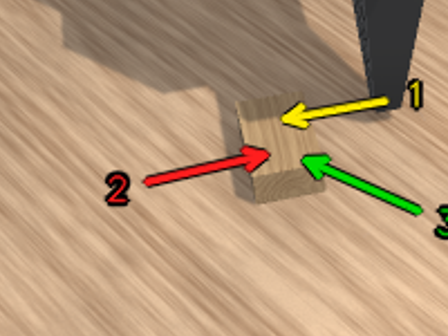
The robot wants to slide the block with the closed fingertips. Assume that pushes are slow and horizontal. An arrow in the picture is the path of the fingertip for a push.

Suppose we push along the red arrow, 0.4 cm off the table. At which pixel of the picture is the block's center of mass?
(280, 146)

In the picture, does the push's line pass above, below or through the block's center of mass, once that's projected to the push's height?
Through it

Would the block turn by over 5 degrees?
No
